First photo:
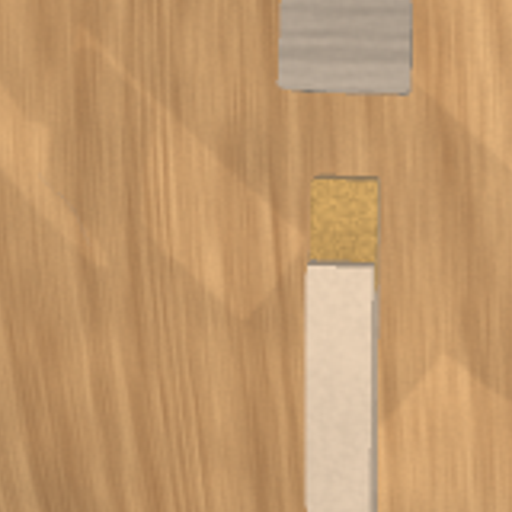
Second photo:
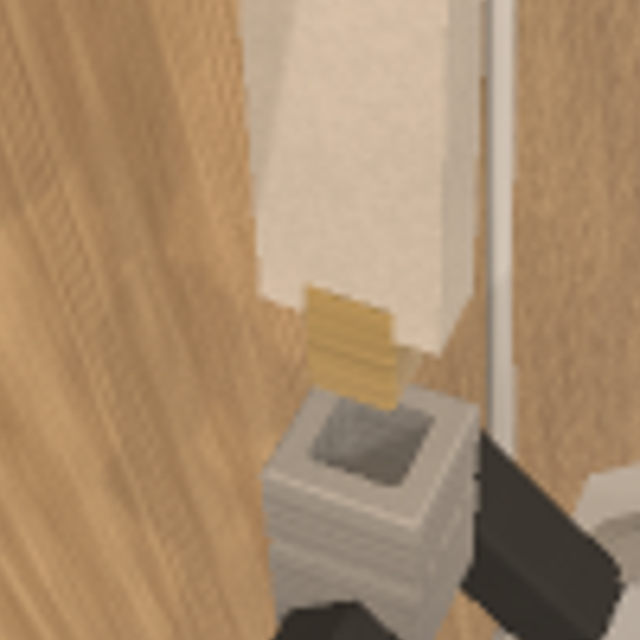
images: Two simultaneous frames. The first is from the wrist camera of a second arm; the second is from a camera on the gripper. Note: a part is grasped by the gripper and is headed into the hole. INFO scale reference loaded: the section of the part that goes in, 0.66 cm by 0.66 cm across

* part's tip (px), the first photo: (347, 177)
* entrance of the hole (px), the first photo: (348, 92)
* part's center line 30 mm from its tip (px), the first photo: (343, 457)
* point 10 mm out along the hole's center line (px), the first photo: (345, 191)
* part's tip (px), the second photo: (368, 367)
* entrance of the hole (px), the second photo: (371, 437)
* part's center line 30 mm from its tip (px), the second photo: (362, 56)
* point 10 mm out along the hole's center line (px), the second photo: (369, 354)
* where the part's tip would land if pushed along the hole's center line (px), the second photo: (370, 437)
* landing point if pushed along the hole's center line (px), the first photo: (349, 92)
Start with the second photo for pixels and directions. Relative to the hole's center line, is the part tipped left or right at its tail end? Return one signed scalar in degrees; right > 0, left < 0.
0
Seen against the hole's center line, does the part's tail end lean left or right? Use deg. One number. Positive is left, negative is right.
0
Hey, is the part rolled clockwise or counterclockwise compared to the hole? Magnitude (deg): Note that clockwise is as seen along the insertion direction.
0°
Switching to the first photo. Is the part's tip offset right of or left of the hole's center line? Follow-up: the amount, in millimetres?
0 mm
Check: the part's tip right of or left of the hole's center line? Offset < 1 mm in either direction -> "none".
none
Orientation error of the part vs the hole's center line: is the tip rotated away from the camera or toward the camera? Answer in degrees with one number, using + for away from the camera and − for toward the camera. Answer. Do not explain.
0
